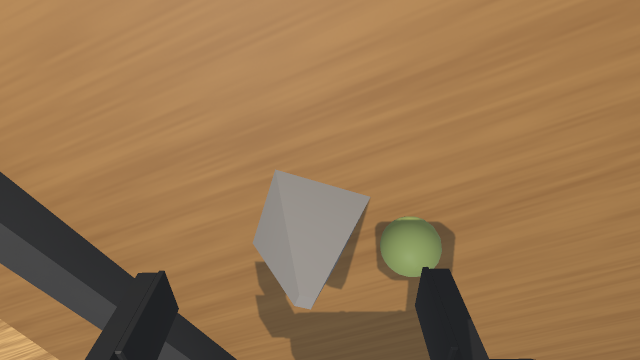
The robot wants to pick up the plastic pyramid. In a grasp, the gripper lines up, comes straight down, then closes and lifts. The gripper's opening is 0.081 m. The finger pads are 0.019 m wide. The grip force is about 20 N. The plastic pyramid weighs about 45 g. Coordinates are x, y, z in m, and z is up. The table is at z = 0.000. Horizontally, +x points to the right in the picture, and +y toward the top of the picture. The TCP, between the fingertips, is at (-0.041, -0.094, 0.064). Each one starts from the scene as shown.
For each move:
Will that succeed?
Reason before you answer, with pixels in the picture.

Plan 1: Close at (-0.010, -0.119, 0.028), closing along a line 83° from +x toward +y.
Open fingertips: (353, 317) and (388, 190)
Their height above the table: 0.028 m
Way in: clear.
Between the pads: nothing. They close 0.004 m to the side of it.
Answer: No

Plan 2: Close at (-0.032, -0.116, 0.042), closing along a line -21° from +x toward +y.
Open fingertips: (225, 257) and (405, 304)
Their height above the table: 0.042 m
Way in: clear.
The fingers overlap it by 0.009 m from their tips.
Width at the pads: 0.013 m
Once gripped, the pads press on it about 25° from head-on.
Weight: about 45 g
Center of mass: (308, 240), 0.001 m horizontally from the middle of where it's gripped
The pads can hold that.
Answer: Yes

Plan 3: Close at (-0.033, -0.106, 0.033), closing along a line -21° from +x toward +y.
Open fingertips: (227, 223) and (403, 272)
Their height above the table: 0.033 m
Way in: clear.
The fingers overlap it by 0.019 m from their tips.
Width at the pads: 0.021 m
Once gripped, the pads press on it about 25° from head-on.
Weight: about 45 g
Center of mass: (308, 240), 0.007 m horizontally from the middle of where it's gripped
The pads can hold that.
Answer: Yes
